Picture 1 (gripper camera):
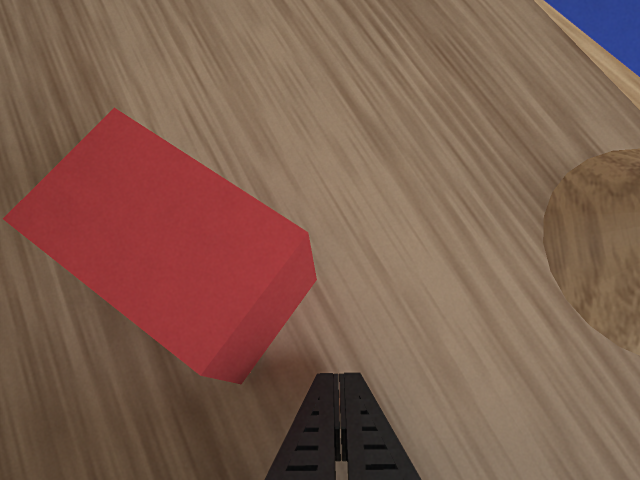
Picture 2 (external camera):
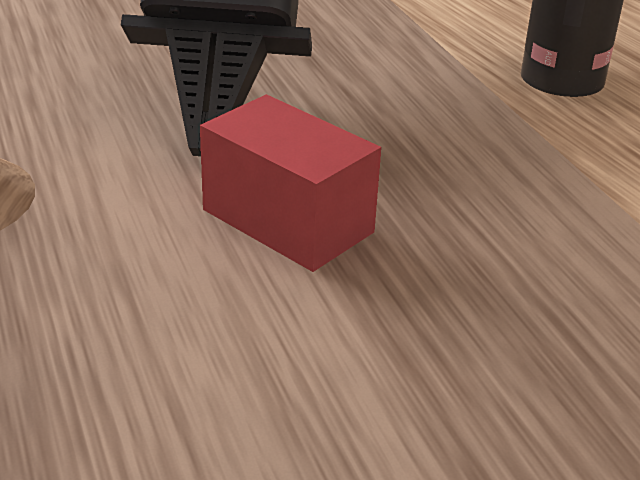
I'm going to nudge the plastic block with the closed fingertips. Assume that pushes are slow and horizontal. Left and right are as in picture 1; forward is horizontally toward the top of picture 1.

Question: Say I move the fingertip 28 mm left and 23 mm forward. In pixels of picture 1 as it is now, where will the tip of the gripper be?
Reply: (241, 305)

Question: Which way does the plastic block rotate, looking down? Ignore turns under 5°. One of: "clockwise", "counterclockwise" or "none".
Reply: none
